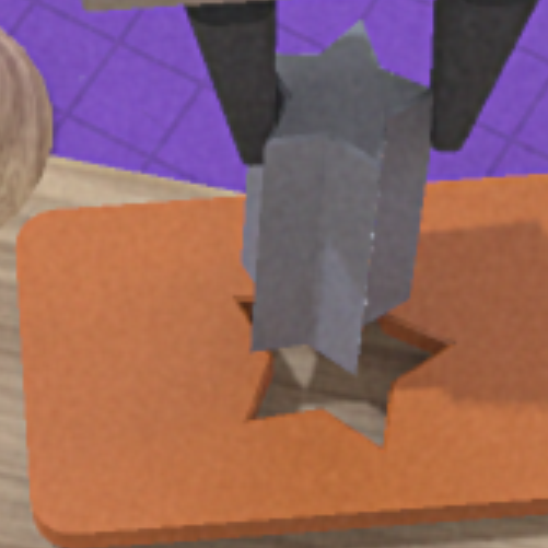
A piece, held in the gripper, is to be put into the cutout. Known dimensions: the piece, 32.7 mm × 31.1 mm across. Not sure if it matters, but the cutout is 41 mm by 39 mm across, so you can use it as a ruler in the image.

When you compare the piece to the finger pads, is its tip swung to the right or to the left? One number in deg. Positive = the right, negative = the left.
-3
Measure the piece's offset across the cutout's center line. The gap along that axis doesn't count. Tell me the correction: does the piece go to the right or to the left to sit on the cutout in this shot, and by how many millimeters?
To the right, 4 millimeters
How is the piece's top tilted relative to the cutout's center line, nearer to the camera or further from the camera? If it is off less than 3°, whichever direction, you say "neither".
Further
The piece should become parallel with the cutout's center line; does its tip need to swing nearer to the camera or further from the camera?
Further
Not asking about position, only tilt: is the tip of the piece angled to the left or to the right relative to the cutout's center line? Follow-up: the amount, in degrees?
Left, 2°
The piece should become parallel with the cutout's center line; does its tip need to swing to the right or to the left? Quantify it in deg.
Right, 2°
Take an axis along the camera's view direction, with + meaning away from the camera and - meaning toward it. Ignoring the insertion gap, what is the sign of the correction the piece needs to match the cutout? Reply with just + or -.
-
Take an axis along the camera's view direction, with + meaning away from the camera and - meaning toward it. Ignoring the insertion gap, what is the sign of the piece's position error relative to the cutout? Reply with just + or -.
+
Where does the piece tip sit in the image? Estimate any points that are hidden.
(318, 306)
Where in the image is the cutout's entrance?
(336, 351)
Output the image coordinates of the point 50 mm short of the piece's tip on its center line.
(334, 151)
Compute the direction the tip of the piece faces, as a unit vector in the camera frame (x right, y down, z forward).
[-0.02, 0.53, 0.85]
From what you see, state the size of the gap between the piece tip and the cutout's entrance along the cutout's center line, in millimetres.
4 mm
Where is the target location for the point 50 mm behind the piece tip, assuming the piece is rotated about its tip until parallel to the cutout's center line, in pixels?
(323, 170)
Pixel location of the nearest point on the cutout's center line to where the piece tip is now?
(337, 340)
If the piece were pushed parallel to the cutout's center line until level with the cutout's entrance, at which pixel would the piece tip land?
(318, 317)
